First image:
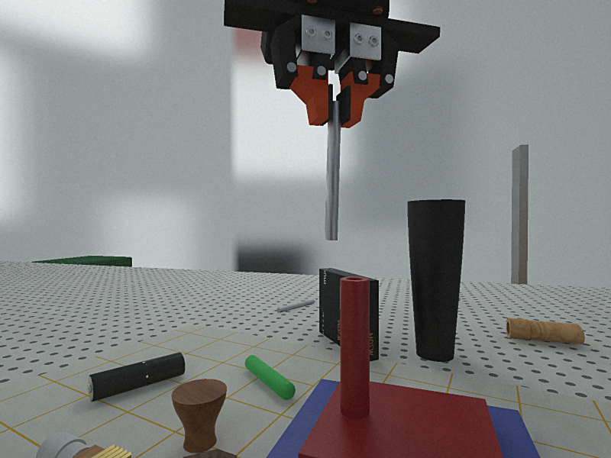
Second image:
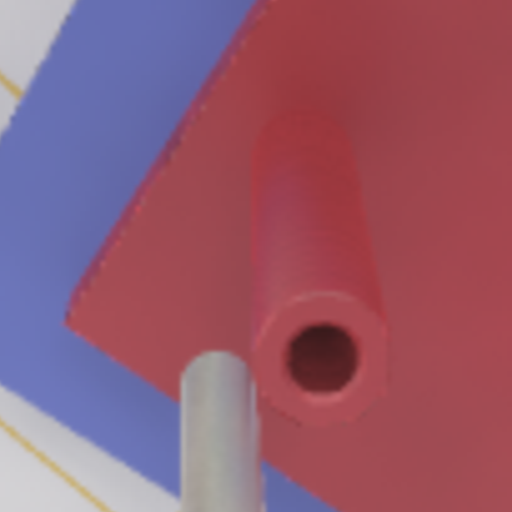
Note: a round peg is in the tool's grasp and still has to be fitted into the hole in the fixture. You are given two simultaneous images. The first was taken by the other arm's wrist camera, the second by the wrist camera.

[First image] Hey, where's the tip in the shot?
(330, 240)

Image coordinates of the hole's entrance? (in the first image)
(354, 278)

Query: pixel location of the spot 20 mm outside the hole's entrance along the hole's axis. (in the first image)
(354, 241)

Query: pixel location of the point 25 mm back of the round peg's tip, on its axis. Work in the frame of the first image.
(332, 193)

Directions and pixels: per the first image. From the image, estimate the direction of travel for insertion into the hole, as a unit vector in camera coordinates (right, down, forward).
[0.00, 1.00, 0.02]

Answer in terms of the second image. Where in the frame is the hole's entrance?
(323, 363)

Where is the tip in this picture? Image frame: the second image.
(218, 387)

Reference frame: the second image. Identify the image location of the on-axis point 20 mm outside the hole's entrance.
(332, 446)

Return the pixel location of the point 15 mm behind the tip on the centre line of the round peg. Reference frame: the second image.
(220, 461)

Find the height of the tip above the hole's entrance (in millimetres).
20.4 mm

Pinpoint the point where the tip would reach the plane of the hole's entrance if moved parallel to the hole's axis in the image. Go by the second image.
(220, 305)

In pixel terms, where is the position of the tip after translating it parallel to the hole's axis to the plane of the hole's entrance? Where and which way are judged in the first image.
(330, 278)

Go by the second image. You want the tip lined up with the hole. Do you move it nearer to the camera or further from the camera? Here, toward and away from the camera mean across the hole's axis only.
Further

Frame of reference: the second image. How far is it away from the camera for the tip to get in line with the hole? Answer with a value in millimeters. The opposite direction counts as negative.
6.7

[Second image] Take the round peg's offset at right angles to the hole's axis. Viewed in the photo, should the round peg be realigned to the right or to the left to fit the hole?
Right
